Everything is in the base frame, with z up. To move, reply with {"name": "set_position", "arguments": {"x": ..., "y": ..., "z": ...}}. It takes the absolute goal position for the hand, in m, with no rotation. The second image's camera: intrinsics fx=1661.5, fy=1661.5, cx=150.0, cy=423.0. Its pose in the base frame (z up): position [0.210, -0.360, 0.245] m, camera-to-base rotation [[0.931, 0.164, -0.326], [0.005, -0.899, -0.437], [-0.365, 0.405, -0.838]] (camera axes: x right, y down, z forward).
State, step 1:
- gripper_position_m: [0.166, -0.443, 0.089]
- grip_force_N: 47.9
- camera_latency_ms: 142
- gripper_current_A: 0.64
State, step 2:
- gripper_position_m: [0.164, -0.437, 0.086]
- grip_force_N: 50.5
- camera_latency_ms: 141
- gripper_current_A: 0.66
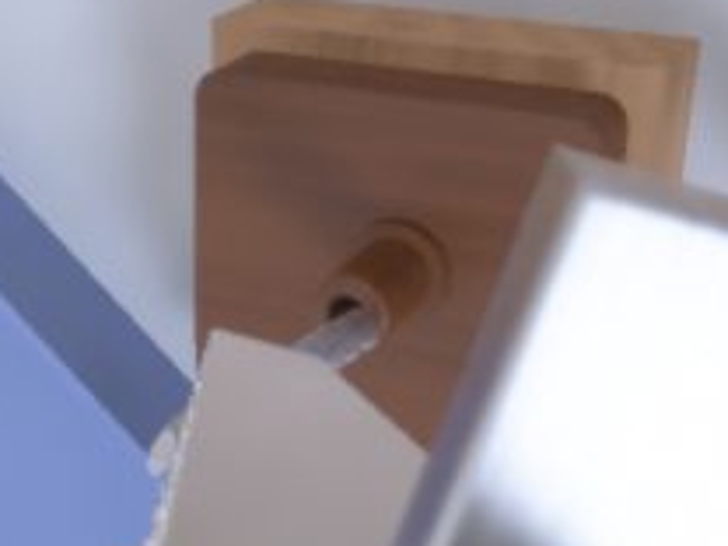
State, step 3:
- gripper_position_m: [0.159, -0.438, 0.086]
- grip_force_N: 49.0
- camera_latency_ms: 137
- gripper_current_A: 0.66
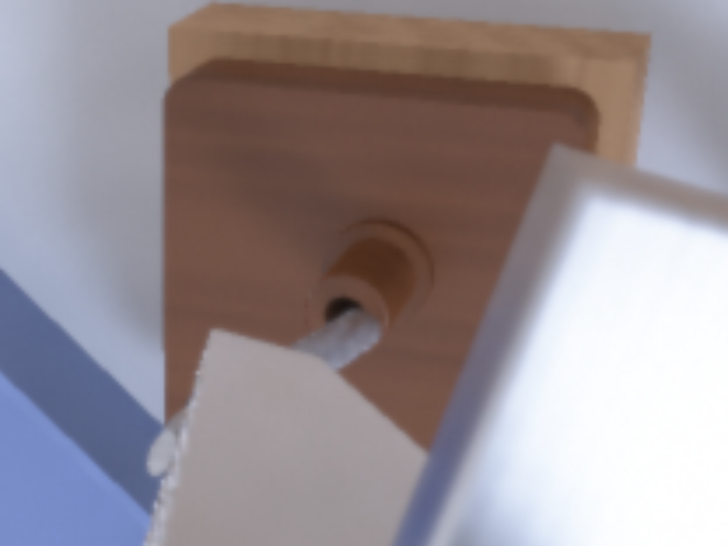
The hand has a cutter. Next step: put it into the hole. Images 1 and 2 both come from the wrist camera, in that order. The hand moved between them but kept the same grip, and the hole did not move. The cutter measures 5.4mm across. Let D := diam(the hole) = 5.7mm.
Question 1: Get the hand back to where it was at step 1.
{"name": "set_position", "arguments": {"x": 0.166, "y": -0.443, "z": 0.089}}
